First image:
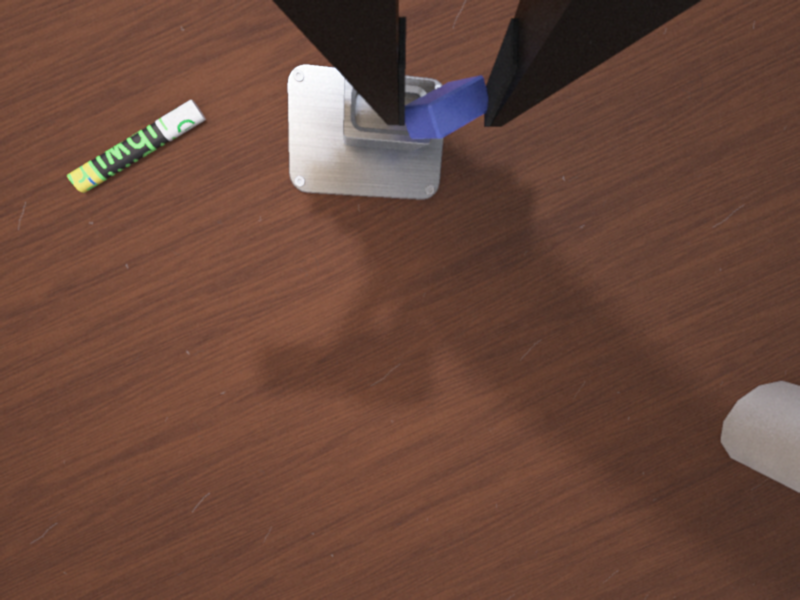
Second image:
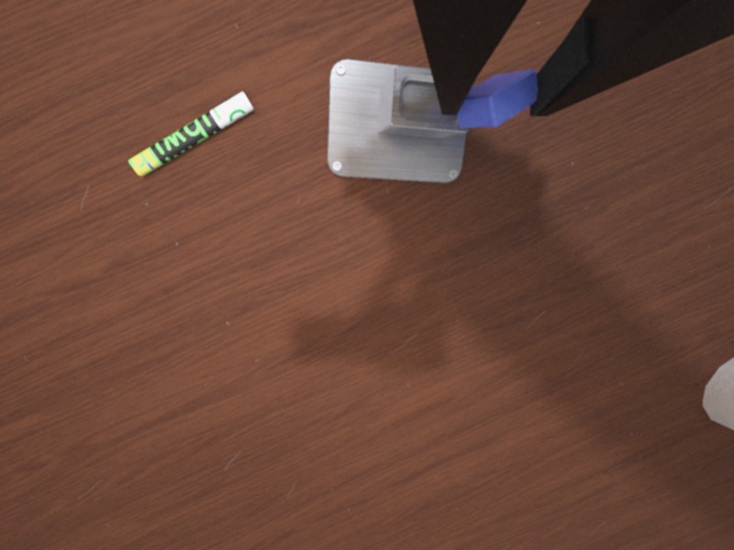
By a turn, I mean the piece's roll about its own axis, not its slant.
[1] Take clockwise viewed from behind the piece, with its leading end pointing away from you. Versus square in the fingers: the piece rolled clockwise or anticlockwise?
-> Anticlockwise
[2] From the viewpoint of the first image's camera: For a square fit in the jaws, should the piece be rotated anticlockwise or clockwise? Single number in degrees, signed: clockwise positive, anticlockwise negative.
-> 25
